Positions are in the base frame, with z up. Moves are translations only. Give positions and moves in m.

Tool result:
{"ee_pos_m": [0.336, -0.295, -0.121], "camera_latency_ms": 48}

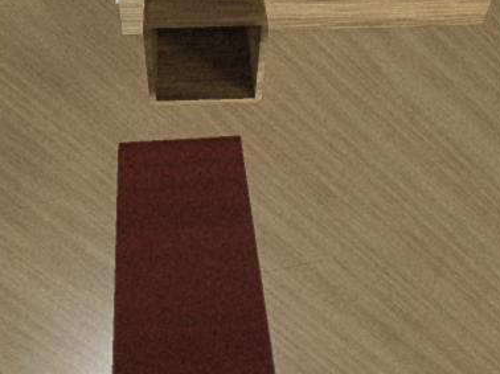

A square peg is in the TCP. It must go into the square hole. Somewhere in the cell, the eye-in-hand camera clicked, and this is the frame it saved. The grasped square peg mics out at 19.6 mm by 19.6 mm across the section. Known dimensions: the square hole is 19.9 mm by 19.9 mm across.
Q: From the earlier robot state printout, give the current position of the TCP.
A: [0.336, -0.295, -0.121]
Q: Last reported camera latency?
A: 48 ms
